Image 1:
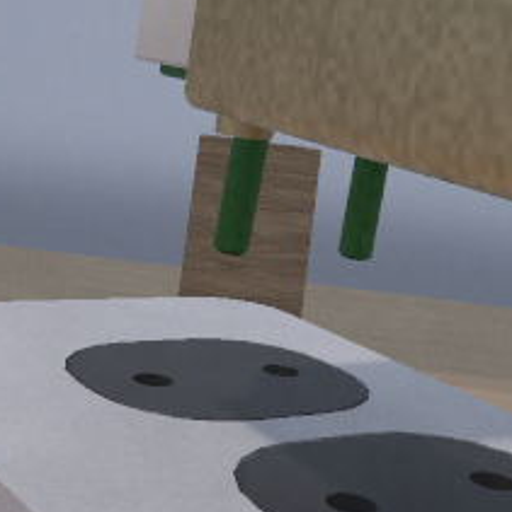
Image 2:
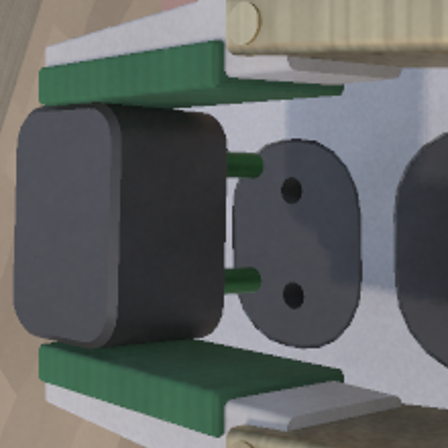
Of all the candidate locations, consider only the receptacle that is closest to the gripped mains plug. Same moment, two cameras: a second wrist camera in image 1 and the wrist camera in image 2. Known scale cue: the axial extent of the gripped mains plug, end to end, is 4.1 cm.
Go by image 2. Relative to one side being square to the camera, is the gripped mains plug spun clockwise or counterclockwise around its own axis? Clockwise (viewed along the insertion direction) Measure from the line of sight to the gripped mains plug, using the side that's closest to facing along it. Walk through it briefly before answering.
Across its tip, its midline runs from (252, 292) to (255, 153)
Square to the camera, that would run from (255, 292) to (253, 153)
So it's rolled about 3° clockwise
Final answer: clockwise
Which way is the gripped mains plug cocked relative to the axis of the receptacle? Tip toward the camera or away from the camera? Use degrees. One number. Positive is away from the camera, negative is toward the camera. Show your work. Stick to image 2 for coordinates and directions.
If it were straight, the gripped mains plug would be seen about 44° from end-on
It's seen about 41° from end-on
Its rear end leans 44 - 41 = 3° toward the camera, so its tip points away from the camera
Final answer: +3
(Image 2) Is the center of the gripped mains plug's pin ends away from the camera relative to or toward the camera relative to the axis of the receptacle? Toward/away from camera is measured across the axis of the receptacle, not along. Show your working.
Image 2: tip at (254, 222), receptacle at (292, 243)
Image 1: tip at (294, 254), receptacle at (219, 375)
Let g be the gap along the axis, d the offset away from image 2's camera, and s the offset downward in image 2
s ≈ -3.8 mm
In image 2 it looks 5.9 mm out along the axis: 0.67 g + 0.74 d + 0.01 s = 5.9
In image 1 it looks 14.9 mm out along the axis: 0.96 g + 0.21 d - 0.17 s = 14.9
Solving: g = 16.3 mm, d = -6.8 mm
Final answer: toward
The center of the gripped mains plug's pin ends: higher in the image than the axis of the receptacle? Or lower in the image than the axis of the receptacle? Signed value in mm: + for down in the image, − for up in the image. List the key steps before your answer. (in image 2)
Tip at (254, 222), receptacle at (292, 243)
Gap along the axis ≈ 16.2 mm
Pushed straight in, it lands at (319, 220)
Its miss has a component of 21.6 px up in the image
Scale that way ≈ 5.61 px/mm
Offset = 21.6 / 5.61 = 3.9 mm
Final answer: -3.9
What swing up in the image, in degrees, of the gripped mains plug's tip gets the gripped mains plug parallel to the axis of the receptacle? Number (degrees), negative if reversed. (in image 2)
+1
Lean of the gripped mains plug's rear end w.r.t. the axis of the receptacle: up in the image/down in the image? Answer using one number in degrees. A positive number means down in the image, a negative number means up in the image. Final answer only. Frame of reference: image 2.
-1
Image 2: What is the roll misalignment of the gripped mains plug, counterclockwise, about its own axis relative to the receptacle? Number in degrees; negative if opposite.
-1
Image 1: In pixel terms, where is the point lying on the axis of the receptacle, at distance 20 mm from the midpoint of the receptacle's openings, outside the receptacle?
(240, 212)
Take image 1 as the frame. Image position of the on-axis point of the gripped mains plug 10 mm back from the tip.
(309, 174)
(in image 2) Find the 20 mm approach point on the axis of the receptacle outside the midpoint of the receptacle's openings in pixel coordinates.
(211, 247)
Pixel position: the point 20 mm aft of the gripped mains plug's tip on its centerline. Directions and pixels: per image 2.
(168, 222)
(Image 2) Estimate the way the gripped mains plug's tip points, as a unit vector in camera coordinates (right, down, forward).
[0.80, 0.03, 0.60]
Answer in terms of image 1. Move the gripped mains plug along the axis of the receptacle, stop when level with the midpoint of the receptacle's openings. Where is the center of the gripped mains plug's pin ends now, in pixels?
(277, 389)
